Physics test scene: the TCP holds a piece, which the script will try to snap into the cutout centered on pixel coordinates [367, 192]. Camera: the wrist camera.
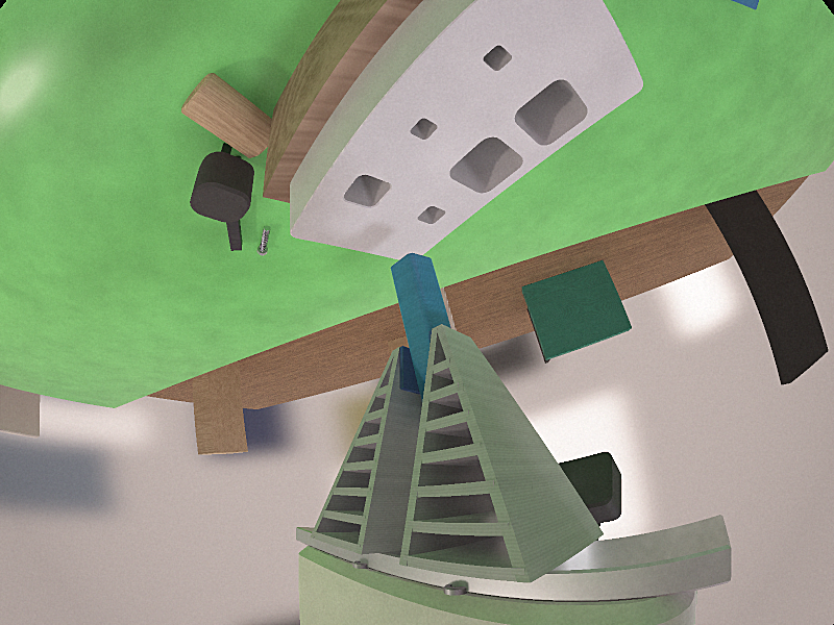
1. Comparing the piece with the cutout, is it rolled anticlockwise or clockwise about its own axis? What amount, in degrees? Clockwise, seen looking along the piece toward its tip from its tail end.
clockwise, 3°

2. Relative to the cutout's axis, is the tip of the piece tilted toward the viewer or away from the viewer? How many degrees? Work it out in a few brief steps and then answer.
If it were straight, the piece would be seen about 60° from end-on
It's seen about 62° from end-on
Its tail end leans 62 - 60 = 2° away from the viewer, so its tip points toward the viewer
Answer: toward, 2°

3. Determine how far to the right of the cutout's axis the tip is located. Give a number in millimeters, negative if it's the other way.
8.8

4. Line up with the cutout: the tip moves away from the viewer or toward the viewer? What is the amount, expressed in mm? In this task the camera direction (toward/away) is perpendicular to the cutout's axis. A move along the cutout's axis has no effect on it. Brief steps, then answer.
Tip at (410, 262), cutout at (367, 192)
Gap along the axis ≈ 19.4 mm
Pushed straight in, it lands at (399, 219)
Its miss has a component of 33.8 px away from the viewer
Scale that way ≈ 1.85 px/mm
Offset = 33.8 / 1.85 = 18.3 mm
Answer: toward, 18.3 mm
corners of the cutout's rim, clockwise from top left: (361, 173), (394, 185), (372, 209), (340, 199)
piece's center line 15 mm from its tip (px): (421, 302)
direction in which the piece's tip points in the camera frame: [-0.23, -0.92, 0.31]
